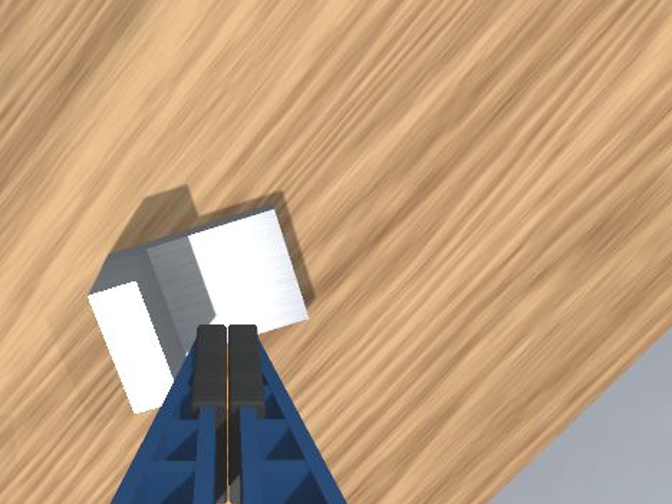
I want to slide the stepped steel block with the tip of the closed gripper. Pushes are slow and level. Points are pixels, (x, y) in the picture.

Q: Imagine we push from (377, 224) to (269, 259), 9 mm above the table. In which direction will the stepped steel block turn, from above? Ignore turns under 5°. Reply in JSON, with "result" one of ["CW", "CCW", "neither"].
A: {"result": "neither"}
